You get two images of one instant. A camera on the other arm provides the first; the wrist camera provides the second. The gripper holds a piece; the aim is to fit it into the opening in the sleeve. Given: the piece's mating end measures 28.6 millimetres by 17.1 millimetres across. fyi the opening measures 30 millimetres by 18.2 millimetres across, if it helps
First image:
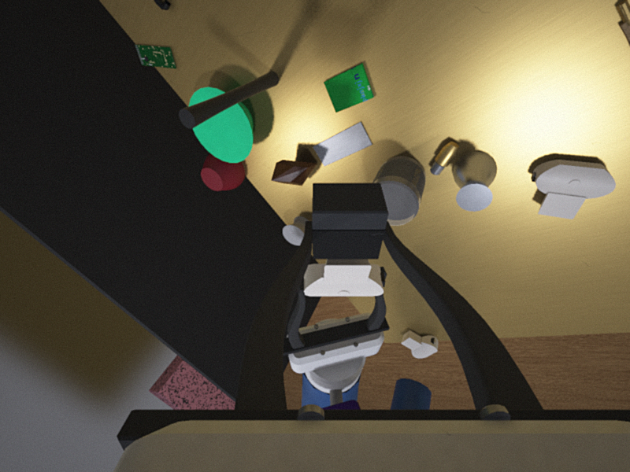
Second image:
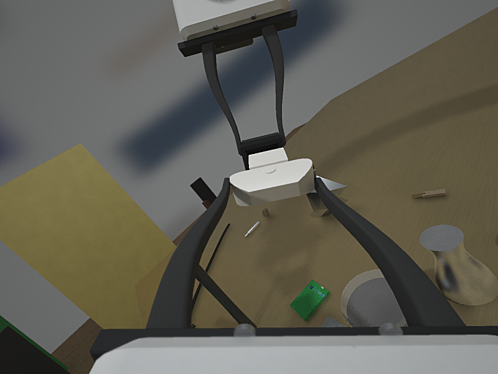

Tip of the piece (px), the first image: x=347, y=254
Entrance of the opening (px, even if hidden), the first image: x=344, y=243
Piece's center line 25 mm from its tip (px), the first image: x=344, y=272
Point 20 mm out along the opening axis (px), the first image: x=342, y=264
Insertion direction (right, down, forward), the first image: [0.00, -0.71, -0.70]
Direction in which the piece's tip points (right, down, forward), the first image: [0.00, -0.59, -0.81]
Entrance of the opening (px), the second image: x=263, y=156
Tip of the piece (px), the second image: x=267, y=160
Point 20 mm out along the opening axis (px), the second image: x=264, y=163
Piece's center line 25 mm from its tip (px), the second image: x=270, y=174
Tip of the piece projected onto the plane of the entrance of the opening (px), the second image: x=267, y=156
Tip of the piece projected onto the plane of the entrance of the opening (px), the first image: x=348, y=242

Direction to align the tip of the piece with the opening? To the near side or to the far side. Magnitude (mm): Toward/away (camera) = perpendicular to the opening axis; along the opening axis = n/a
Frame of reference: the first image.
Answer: Near side, 1 mm

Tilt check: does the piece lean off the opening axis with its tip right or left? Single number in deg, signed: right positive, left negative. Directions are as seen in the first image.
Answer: 2

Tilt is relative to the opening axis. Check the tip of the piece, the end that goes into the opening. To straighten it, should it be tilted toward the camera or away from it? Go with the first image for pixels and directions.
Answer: Away from it

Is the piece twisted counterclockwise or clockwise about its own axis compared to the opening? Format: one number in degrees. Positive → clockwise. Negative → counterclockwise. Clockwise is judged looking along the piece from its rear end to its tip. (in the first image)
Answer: 0

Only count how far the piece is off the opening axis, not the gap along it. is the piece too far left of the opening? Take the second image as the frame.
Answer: no

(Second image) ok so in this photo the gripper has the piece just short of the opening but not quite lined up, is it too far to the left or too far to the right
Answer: too far to the right
